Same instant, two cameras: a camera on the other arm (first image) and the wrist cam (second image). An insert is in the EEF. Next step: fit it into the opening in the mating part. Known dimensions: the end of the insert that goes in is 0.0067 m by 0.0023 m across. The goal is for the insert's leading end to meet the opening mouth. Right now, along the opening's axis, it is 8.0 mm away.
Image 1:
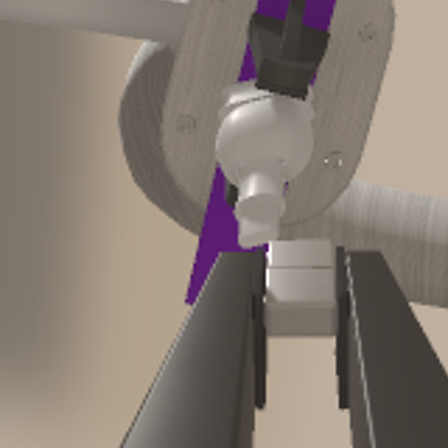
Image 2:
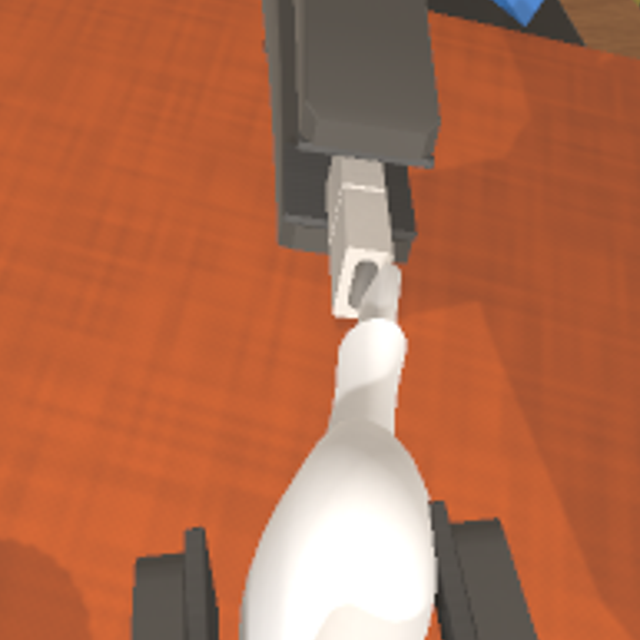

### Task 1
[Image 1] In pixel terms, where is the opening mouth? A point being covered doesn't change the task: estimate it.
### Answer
(300, 256)

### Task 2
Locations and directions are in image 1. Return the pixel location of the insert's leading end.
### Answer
(258, 239)

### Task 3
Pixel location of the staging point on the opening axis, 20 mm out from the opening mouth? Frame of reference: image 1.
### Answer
(300, 212)

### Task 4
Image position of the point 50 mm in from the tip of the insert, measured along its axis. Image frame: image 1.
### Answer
(266, 112)

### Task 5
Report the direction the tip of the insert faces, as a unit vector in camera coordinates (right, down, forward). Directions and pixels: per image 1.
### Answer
[0.08, 0.52, -0.85]

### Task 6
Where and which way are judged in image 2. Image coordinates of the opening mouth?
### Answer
(362, 285)

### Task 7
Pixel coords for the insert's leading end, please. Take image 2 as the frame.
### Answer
(381, 286)

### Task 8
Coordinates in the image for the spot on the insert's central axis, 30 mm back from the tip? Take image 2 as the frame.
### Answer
(347, 521)

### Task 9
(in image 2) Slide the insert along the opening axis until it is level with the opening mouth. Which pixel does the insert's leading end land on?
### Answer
(376, 237)

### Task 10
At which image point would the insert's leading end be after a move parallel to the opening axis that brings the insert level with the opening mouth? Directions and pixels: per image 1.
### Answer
(256, 258)

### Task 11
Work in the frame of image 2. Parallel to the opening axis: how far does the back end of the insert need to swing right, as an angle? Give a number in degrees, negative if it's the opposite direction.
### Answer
9

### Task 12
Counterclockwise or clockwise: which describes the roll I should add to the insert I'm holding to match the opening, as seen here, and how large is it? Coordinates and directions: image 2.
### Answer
Counterclockwise, 15°.

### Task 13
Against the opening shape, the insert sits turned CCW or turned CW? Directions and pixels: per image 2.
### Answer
CW

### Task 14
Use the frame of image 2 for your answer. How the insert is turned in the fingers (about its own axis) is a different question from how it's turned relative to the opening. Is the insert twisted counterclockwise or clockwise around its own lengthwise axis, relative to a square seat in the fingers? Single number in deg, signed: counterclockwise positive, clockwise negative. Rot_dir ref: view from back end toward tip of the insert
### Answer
-30

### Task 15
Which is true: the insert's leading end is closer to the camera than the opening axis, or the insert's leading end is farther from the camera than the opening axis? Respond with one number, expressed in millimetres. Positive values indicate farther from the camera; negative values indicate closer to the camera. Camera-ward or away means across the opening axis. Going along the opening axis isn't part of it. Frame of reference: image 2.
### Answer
-6.5

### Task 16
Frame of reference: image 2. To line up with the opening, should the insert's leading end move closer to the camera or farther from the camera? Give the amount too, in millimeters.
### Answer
farther, 6.5 mm

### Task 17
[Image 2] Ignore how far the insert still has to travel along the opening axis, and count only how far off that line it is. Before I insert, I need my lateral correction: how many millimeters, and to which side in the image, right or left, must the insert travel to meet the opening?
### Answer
2.0 mm, left

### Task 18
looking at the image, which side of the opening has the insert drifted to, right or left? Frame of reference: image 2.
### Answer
right

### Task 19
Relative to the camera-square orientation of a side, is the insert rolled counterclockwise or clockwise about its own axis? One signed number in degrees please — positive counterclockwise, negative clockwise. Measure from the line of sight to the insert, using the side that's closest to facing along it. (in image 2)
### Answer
-19

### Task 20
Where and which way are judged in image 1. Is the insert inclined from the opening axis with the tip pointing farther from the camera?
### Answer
yes

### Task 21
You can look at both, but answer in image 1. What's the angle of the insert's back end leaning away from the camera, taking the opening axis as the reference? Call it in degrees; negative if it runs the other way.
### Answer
-10
